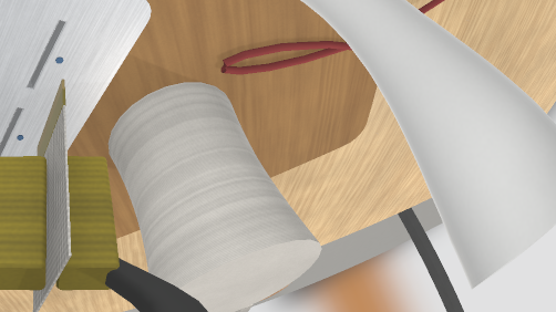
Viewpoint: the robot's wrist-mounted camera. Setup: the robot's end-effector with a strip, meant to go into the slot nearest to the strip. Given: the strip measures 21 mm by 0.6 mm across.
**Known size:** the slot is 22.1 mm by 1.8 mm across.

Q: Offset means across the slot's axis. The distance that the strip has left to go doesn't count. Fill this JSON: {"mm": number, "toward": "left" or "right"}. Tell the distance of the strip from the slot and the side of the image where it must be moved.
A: {"mm": 2.7, "toward": "right"}
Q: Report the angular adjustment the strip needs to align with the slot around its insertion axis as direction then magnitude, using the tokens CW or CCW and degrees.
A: CW 6
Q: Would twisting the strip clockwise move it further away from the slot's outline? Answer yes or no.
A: No
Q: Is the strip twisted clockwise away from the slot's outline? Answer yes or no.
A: No
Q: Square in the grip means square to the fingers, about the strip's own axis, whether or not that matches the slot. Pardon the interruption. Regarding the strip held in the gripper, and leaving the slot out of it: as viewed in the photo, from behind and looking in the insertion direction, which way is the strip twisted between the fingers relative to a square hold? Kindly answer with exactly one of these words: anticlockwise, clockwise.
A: clockwise
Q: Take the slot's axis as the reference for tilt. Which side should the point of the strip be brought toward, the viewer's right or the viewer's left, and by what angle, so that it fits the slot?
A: The viewer's left, 9°
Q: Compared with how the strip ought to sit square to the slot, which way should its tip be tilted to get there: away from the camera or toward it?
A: Toward it
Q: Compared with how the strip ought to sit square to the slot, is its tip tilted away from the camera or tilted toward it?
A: Away from the camera
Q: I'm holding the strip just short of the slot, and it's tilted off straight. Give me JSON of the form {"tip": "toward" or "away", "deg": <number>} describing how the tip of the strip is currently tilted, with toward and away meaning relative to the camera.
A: {"tip": "away", "deg": 9}
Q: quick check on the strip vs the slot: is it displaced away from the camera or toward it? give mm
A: away from the camera, 4.4 mm
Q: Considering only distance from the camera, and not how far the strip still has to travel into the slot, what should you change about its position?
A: Move it closer to the camera
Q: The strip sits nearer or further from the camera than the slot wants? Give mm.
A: Further, 4.4 mm.
